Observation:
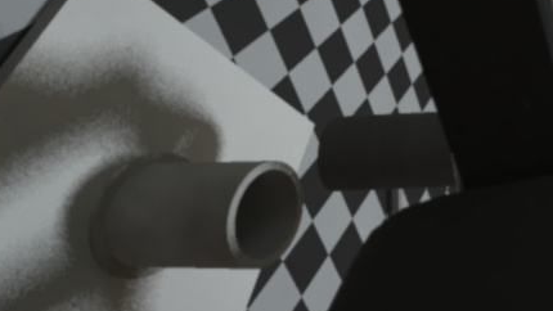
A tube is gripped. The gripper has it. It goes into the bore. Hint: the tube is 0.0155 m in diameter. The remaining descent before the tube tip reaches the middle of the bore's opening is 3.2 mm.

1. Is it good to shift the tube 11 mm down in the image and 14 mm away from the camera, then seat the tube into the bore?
No. That move goes the wrong way. Tilt the tube's tail end 6.8° toward the camera, pivoting on its tip. Move the tube 11 mm down in the image and 14 mm toward the camera. Then slide it straight in.
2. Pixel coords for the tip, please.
(337,153)
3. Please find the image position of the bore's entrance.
(268,213)
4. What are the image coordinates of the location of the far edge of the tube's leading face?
(354,154)
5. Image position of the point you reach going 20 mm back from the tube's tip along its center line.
(429,149)
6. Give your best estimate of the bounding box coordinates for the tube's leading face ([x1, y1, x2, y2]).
[317, 116, 354, 191]
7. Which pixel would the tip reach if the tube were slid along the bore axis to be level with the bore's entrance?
(323,153)
